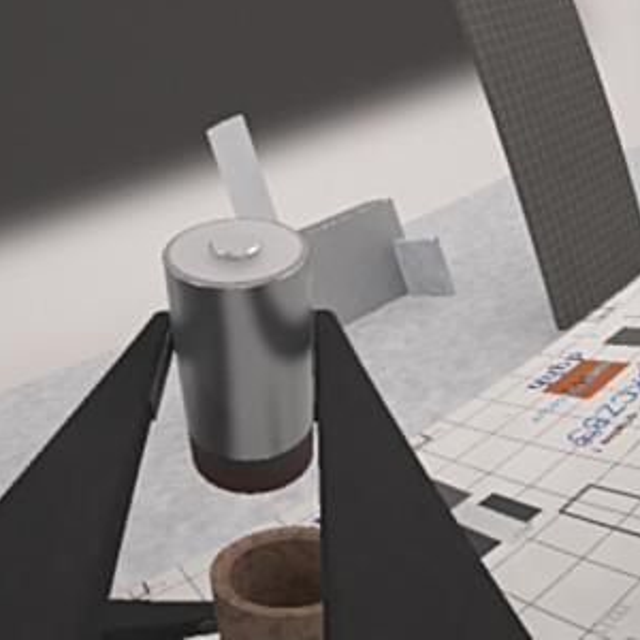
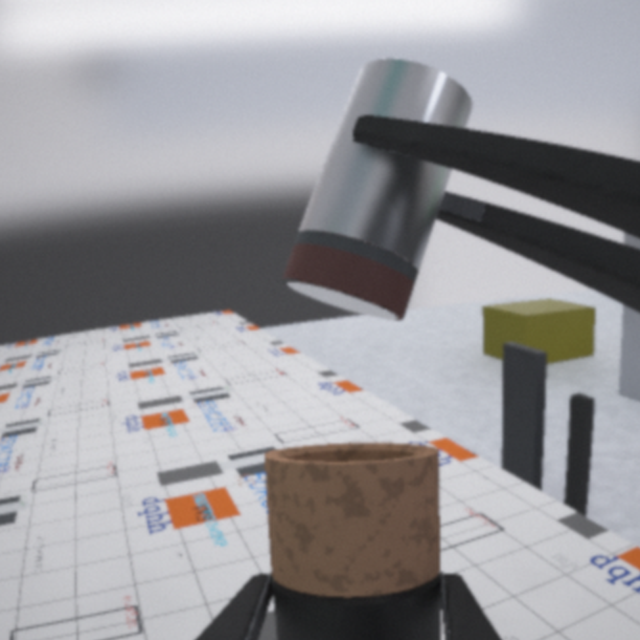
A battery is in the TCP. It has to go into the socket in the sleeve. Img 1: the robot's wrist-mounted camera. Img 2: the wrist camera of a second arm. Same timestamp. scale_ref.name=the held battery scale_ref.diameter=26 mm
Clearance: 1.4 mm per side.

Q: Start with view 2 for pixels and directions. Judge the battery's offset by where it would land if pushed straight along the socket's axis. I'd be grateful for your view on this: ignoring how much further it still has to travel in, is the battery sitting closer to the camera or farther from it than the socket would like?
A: closer
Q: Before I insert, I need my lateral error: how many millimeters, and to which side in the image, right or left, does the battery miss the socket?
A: 1.2 mm, left
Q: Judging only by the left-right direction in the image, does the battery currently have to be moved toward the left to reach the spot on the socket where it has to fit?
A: No
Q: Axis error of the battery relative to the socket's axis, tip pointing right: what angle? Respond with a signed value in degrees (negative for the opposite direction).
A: -19
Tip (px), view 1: [252, 451]
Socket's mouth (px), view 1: [290, 567]
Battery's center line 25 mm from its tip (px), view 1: [244, 361]
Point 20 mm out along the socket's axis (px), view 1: [283, 495]
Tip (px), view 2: [342, 301]
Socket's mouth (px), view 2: [351, 451]
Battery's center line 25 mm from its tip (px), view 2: [380, 189]
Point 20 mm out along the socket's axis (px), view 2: [349, 357]
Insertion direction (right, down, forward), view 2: [0.02, 1.00, 0.02]
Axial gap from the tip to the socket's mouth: 31.1 mm
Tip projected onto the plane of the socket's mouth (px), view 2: [345, 455]
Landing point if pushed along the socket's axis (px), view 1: [265, 566]
